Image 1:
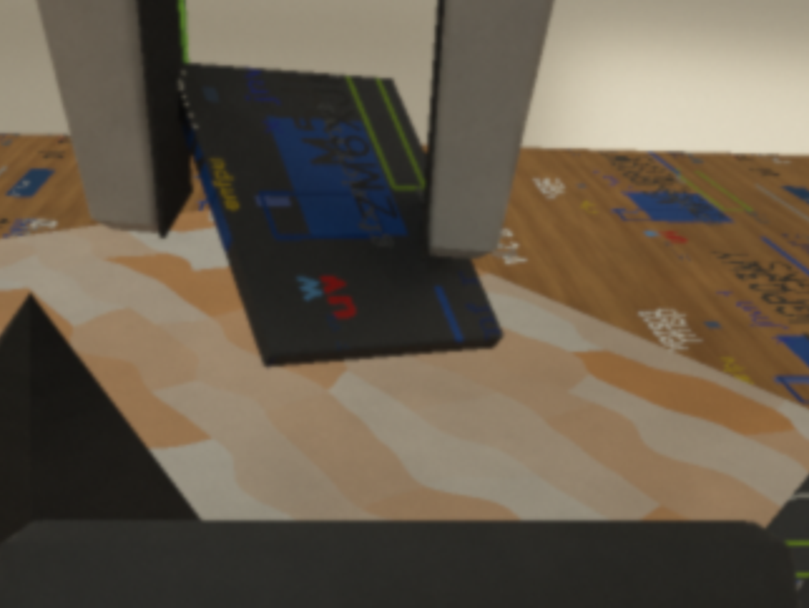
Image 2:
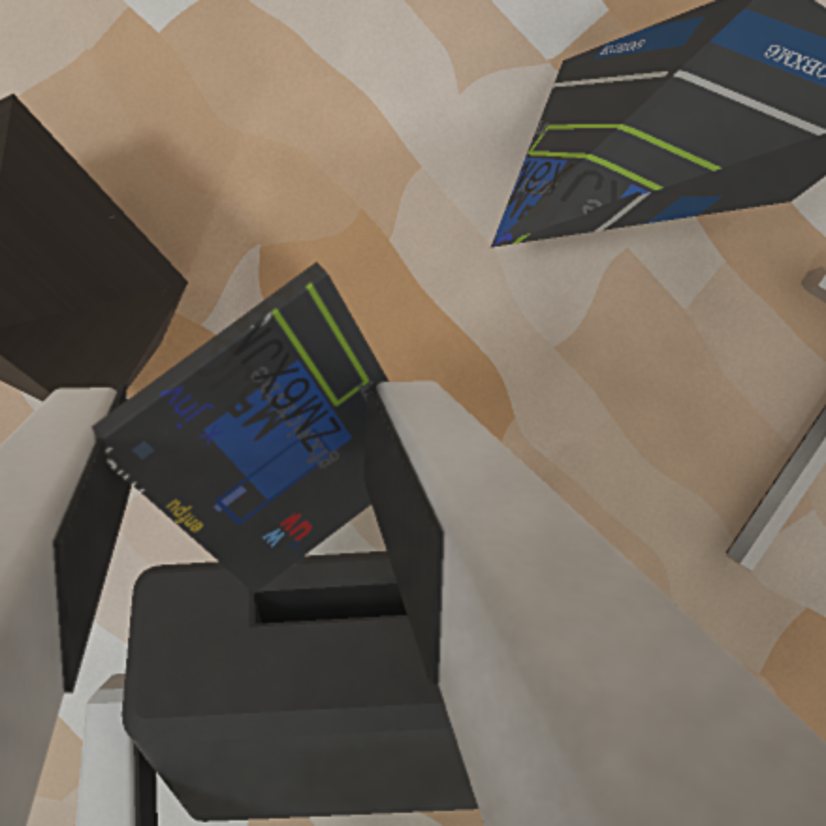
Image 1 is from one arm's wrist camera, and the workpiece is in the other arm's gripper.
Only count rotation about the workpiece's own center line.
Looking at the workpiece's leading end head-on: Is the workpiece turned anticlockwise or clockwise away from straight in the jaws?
Clockwise
